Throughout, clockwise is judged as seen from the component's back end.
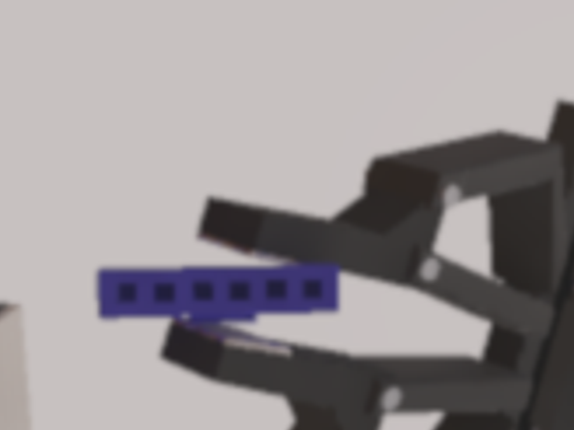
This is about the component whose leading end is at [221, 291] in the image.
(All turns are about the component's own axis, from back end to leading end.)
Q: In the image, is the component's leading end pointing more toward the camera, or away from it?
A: Toward
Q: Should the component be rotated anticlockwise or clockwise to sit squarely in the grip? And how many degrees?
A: 17° anticlockwise
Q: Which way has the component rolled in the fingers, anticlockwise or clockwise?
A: Clockwise
